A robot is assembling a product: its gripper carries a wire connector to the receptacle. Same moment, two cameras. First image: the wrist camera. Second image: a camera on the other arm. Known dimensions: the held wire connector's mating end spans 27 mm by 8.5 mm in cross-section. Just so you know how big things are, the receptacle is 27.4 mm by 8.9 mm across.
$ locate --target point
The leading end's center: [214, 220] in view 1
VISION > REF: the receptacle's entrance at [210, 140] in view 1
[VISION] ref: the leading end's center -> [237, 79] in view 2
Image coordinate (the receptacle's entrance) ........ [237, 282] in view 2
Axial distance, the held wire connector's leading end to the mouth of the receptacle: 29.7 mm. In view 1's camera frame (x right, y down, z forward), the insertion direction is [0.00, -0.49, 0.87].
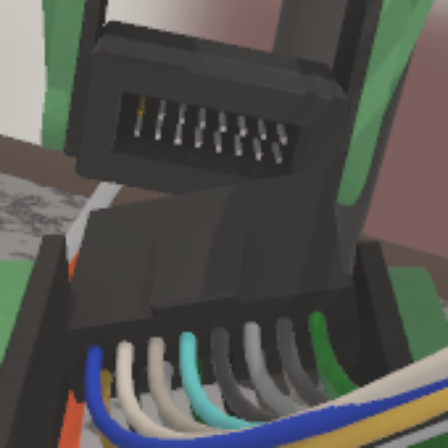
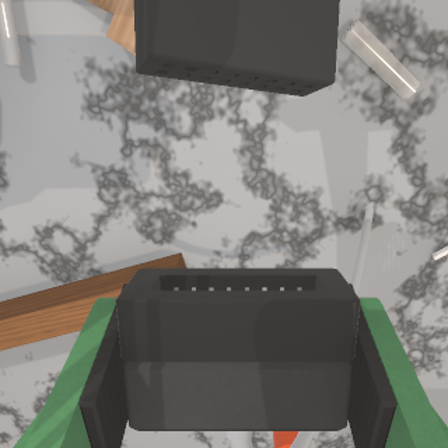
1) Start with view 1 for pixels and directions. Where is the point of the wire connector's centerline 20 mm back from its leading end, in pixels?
[208, 329]
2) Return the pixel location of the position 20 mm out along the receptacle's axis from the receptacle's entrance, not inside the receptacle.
[213, 189]
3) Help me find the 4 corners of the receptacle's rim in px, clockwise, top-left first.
[120, 90], [311, 128], [296, 186], [111, 151]
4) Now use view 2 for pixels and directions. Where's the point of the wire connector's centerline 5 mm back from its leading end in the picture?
[238, 39]
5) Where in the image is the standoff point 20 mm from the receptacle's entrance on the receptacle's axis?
[237, 153]
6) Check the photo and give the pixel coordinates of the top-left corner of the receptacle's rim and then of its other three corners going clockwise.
[159, 274], [316, 274], [325, 290], [150, 290]
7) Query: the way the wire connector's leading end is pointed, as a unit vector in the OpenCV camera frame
[-0.02, 0.97, 0.24]
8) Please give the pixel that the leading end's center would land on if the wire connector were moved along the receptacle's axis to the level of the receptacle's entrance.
[237, 281]
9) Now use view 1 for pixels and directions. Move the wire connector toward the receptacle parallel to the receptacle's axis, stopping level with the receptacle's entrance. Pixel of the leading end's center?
[210, 141]
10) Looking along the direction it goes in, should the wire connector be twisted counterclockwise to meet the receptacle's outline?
No.
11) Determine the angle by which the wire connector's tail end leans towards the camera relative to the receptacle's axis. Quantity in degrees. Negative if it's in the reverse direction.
-8.8
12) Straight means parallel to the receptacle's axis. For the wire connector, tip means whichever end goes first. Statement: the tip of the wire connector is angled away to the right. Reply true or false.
true
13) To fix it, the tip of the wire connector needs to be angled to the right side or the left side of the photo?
It needs to be angled to the left side.
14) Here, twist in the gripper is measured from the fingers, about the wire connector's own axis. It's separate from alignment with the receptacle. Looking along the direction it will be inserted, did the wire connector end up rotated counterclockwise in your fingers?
Yes
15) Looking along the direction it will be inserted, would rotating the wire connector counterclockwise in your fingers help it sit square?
No
